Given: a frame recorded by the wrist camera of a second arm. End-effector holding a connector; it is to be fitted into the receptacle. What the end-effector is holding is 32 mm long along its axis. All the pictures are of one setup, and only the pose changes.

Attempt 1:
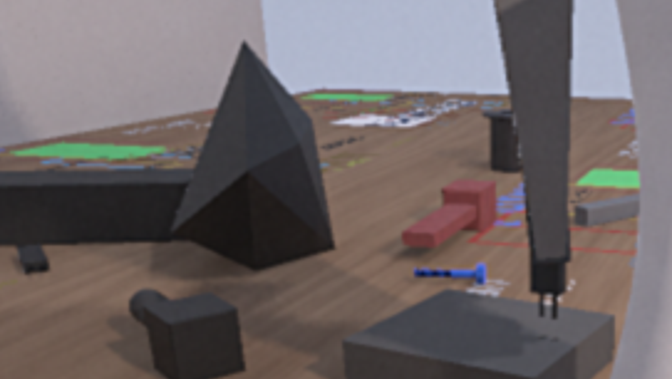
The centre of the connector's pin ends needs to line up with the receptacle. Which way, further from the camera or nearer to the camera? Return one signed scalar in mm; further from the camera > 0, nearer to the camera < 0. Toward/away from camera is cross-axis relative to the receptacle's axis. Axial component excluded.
-0.1

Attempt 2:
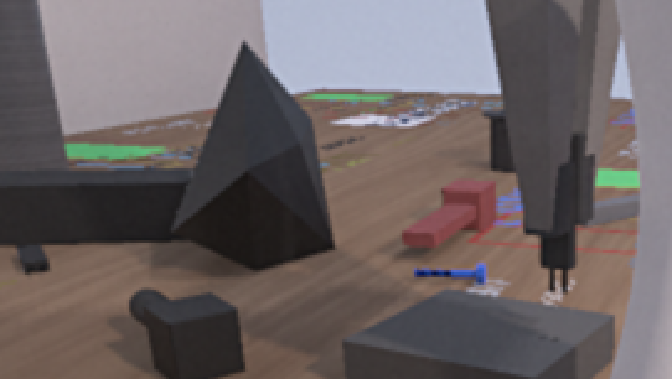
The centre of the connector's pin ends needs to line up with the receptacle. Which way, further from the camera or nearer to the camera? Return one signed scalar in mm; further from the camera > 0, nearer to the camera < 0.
-4.7

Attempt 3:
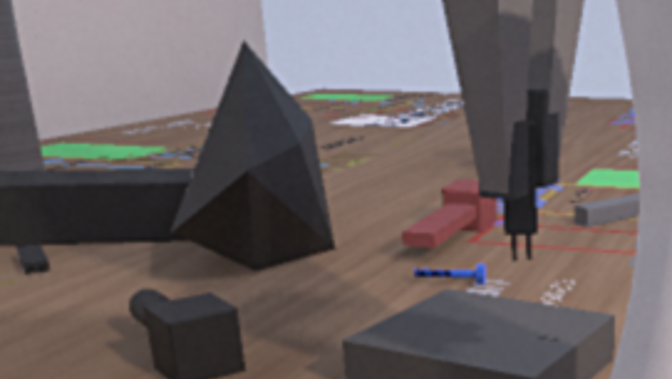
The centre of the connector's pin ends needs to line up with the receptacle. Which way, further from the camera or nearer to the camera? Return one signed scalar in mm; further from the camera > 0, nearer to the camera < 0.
2.5
